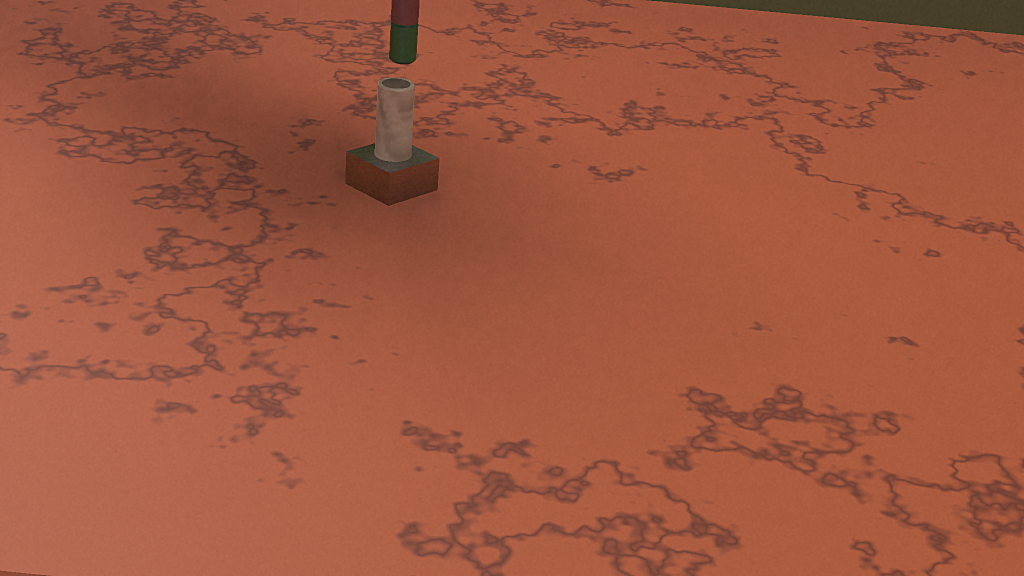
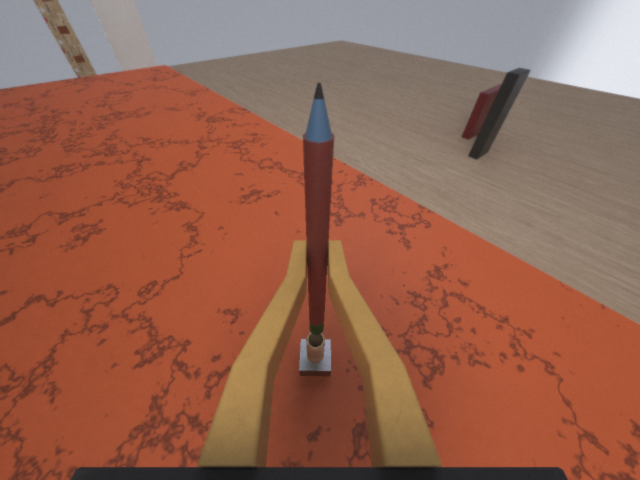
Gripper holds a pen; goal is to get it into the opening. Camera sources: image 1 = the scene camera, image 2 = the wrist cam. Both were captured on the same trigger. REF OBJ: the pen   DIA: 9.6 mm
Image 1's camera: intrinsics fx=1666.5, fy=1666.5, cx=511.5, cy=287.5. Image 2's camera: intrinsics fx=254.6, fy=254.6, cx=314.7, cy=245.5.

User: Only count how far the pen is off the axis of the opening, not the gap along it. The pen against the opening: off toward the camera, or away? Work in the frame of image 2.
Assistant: away

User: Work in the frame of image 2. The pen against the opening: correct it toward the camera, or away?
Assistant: toward the camera

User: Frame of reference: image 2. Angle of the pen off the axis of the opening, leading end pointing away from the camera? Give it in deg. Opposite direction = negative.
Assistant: 0
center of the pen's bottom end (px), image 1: (402, 60)
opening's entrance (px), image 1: (396, 83)
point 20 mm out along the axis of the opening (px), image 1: (398, 29)
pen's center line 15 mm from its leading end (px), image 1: (404, 19)
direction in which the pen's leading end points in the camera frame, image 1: [-0.08, 0.89, 0.45]
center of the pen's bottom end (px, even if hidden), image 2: (316, 328)
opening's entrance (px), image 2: (315, 339)
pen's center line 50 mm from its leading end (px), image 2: (317, 286)
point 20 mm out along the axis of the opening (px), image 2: (315, 326)
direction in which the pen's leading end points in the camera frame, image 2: [0.00, 0.69, 0.73]
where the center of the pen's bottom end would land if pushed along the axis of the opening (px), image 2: (316, 335)
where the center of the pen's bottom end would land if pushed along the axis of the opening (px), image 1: (401, 86)
